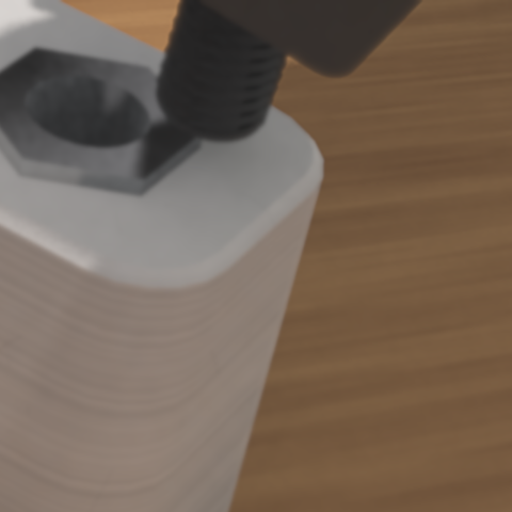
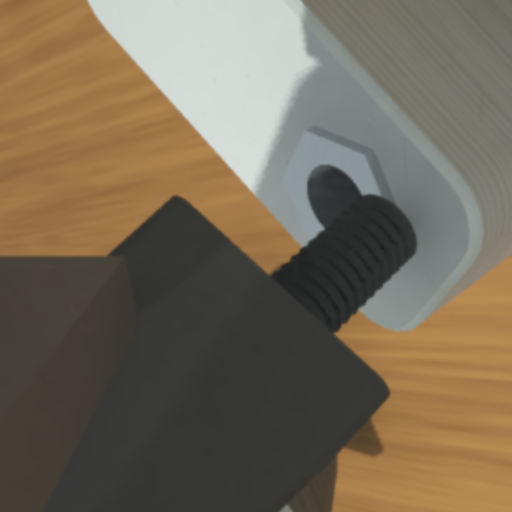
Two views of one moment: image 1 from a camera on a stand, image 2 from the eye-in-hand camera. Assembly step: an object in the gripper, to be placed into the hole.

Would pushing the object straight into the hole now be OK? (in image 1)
No. Tilt the object's back end 2.6° left and 11.0° away from the camera, pivoting on its tip. Move the object 9.9 mm left and 2.6 mm towards the camera. Then guide it straight in.
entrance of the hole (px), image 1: [88, 111]
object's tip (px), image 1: [210, 103]
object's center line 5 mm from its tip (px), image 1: [223, 61]
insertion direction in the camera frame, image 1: [-0.23, 0.78, 0.59]
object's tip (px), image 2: [386, 226]
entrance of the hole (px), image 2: [336, 203]
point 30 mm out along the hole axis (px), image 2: [151, 309]
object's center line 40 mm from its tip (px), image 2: [145, 453]
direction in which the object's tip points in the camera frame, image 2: [0.59, -0.65, 0.48]
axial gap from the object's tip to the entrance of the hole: 1.9 mm
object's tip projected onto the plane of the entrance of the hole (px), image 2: [396, 220]
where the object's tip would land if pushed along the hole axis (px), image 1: [205, 121]
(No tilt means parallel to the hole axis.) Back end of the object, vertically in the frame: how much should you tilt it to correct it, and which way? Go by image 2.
9.3°, up
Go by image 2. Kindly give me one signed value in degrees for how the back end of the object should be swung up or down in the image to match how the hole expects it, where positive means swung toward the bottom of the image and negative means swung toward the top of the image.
-9.3°
